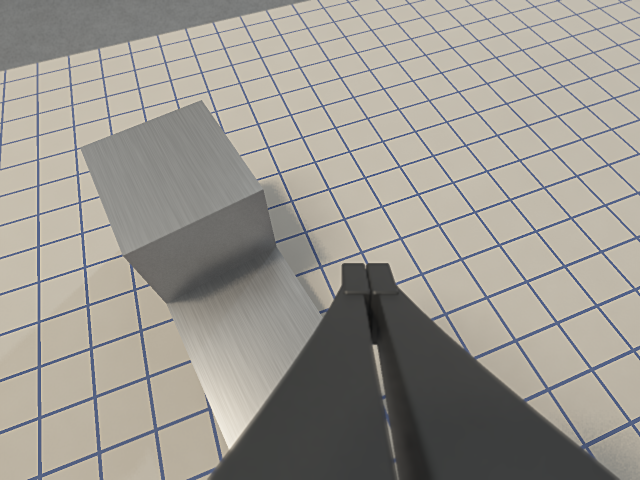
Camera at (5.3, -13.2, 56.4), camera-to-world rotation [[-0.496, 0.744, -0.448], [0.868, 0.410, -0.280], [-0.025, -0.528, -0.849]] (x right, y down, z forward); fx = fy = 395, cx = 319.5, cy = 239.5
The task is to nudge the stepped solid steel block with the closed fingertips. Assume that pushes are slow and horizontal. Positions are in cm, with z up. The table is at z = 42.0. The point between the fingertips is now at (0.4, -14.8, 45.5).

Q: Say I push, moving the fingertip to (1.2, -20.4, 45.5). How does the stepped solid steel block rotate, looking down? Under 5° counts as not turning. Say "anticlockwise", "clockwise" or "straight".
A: straight

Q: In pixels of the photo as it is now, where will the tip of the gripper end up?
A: (201, 230)
